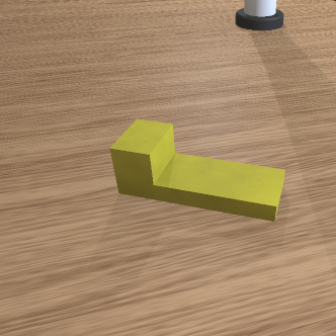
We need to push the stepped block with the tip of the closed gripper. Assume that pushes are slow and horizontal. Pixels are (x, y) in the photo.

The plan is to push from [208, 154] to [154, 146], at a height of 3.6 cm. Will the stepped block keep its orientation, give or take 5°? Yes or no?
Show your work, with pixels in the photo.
In the photo, it goes mostly left.
The center of mass is at [184, 171]. Projected to the push's height, it's at [182, 150].
The push's line passes through the center of mass.
Pushing left, through the center of mass, slides it with almost no turn.
Answer: Yes
